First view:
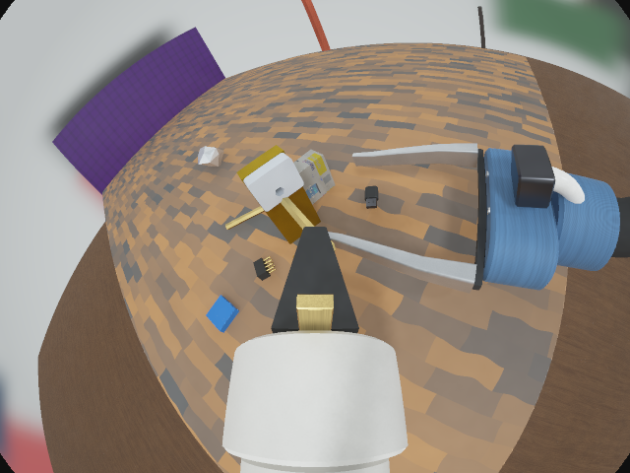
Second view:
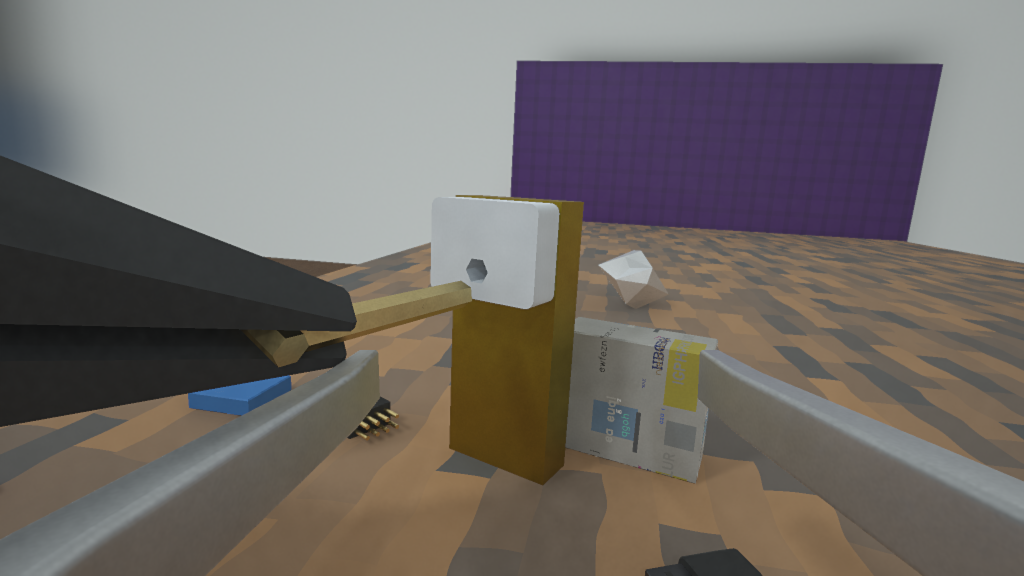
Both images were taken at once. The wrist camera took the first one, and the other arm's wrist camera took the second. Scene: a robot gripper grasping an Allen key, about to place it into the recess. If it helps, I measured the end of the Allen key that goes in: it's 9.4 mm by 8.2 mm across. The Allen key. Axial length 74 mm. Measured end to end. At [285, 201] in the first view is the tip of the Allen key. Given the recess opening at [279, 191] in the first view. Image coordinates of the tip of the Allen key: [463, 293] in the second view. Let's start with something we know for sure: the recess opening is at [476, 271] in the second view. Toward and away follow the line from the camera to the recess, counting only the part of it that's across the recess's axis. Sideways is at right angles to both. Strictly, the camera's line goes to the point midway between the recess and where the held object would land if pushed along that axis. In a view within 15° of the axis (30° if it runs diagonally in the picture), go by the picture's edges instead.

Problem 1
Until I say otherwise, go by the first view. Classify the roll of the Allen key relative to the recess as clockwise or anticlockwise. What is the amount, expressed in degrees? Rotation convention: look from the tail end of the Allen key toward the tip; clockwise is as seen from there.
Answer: 23° clockwise
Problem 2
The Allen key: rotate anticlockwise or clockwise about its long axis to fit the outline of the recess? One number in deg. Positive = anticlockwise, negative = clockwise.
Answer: 23
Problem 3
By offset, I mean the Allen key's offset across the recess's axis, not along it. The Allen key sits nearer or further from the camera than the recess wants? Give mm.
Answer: Further, 7.2 mm.
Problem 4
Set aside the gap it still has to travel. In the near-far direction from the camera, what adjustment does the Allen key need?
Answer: Move it nearer the camera.
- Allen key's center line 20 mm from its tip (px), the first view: [294, 212]
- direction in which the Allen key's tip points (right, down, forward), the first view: [-0.50, -0.58, 0.64]
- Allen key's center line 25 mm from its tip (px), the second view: [412, 306]
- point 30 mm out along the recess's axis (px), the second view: [417, 282]
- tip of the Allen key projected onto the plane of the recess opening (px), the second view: [473, 291]
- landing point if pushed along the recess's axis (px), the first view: [282, 197]
